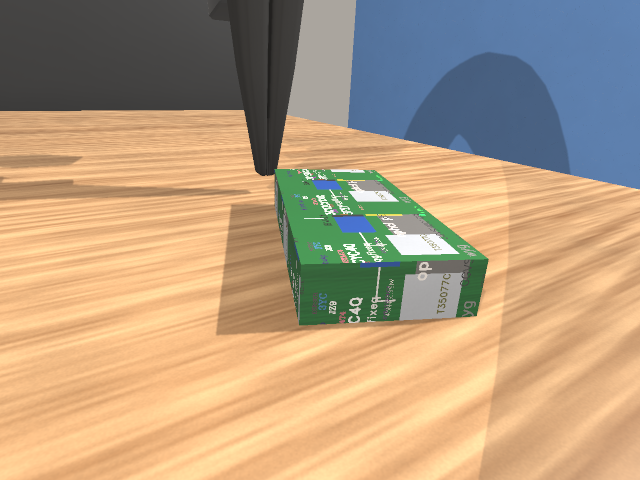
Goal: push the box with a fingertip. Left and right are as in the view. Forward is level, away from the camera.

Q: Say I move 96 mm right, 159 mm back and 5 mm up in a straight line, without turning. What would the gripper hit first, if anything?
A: The box
